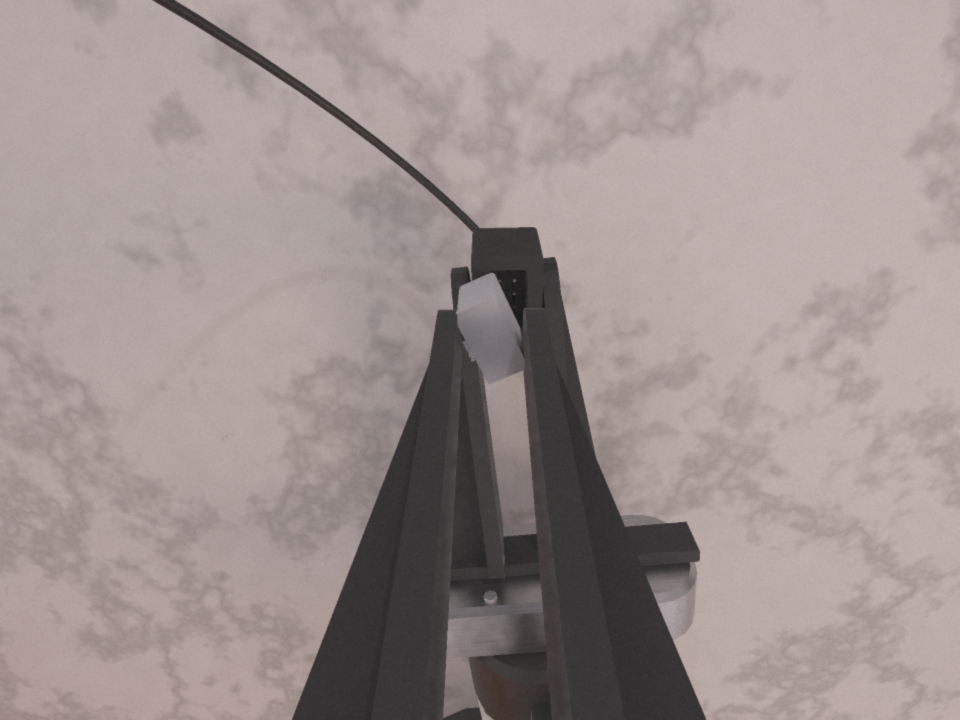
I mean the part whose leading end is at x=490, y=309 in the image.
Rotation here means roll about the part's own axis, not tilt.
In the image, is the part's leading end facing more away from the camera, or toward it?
Away

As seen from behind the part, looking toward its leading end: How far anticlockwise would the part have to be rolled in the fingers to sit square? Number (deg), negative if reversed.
-24

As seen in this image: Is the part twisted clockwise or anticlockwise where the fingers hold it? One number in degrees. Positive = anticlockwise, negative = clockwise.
24

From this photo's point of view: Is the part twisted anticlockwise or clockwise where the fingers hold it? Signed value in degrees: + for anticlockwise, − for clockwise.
24
